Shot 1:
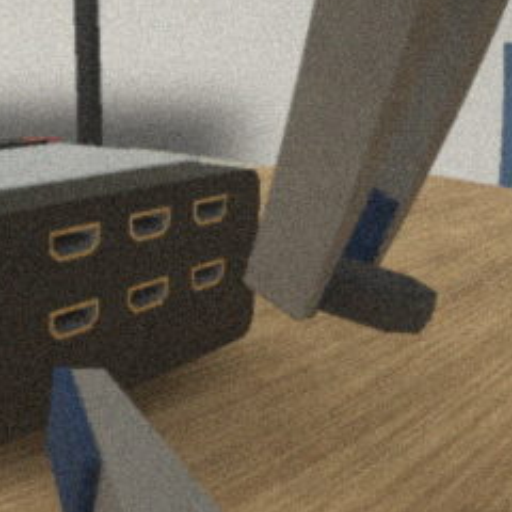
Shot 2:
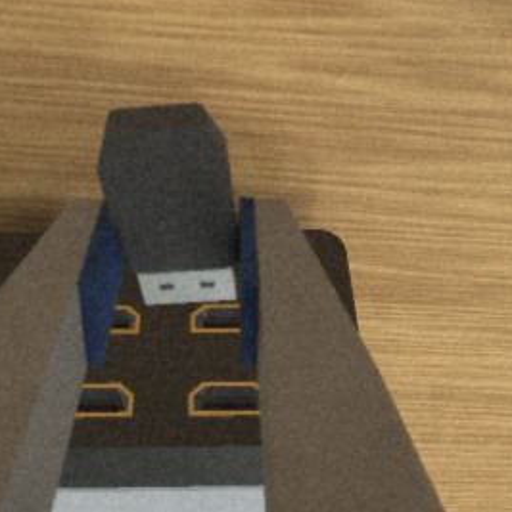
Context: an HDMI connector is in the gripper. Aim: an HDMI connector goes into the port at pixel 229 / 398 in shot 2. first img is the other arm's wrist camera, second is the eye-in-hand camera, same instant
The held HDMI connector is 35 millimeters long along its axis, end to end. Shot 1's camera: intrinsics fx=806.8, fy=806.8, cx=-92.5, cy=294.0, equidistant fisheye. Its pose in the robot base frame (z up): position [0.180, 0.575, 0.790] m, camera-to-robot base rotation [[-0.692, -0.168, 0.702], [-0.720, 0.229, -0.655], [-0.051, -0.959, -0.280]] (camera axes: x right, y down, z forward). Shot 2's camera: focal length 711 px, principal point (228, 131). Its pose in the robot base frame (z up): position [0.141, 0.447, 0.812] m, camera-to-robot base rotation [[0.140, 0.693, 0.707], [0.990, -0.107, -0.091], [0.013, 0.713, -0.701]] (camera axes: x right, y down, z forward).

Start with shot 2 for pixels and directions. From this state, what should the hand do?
Tilt the HDMI connector's rear end 6° right and 6° toward the camera, pivoting on its tip. Move the HDMI connector 6 mm right and 2 mm away from the camera. Then push it straight in.
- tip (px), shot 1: (261, 261)
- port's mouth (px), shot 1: (75, 242)
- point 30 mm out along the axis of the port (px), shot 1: (183, 265)
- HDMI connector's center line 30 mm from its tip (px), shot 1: (403, 304)
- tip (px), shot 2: (191, 291)
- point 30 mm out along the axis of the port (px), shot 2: (229, 324)
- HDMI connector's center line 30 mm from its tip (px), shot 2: (160, 147)
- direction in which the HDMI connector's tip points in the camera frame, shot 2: [0.10, 0.77, 0.63]
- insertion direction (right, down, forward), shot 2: [0.00, 0.70, 0.71]
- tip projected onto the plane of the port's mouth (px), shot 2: (199, 410)
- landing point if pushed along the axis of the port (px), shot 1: (92, 227)
